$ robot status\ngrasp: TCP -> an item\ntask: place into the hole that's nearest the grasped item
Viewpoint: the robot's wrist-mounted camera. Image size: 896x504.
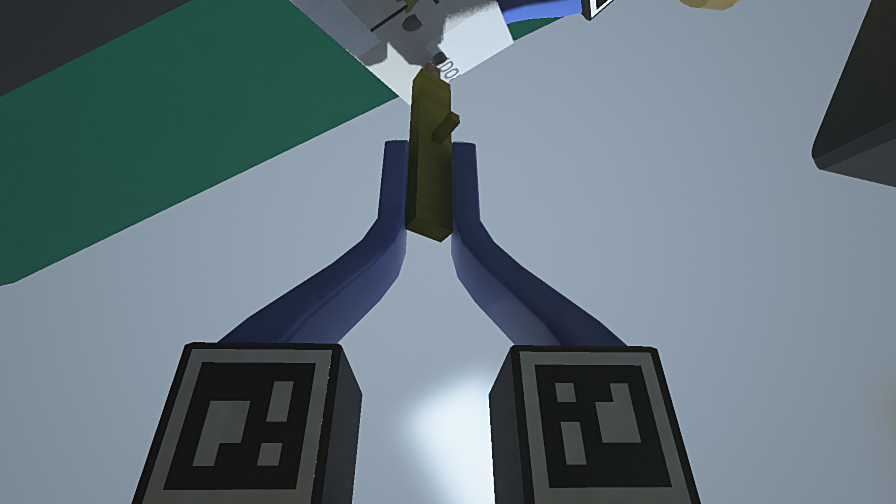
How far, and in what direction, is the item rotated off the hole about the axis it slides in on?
29 degrees counterclockwise
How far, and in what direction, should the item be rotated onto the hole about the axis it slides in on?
29 degrees clockwise
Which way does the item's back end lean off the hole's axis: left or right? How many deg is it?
Left, 14°
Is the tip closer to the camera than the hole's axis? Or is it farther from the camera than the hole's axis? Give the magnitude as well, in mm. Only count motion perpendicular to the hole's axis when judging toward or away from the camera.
Farther, 0.4 mm
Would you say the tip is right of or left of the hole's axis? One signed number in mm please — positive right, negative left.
-2.4
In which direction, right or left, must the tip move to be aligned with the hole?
Right
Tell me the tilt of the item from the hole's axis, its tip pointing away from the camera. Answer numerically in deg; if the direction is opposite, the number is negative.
25
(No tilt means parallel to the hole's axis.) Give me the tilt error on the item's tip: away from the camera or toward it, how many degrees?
Away from the camera, 25°
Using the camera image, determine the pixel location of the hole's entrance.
(440, 58)
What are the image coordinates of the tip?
(431, 69)
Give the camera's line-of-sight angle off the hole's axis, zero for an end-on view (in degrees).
56°
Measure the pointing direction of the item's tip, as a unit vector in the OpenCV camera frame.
[-0.01, -0.84, 0.55]
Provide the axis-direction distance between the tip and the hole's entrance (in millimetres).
1.0 mm
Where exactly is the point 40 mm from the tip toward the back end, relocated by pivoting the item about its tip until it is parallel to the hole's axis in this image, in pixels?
(505, 242)
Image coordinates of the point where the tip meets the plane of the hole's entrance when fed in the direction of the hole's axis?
(430, 65)
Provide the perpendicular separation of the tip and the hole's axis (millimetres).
2.5 mm
